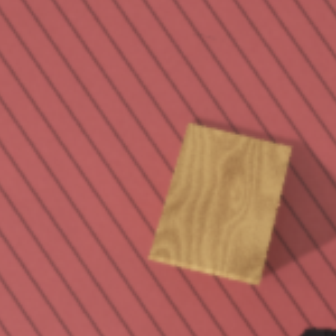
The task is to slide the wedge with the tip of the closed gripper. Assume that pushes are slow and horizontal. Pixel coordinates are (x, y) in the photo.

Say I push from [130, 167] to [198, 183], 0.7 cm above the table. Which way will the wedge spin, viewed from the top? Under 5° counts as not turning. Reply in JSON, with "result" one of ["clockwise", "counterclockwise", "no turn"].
{"result": "clockwise"}
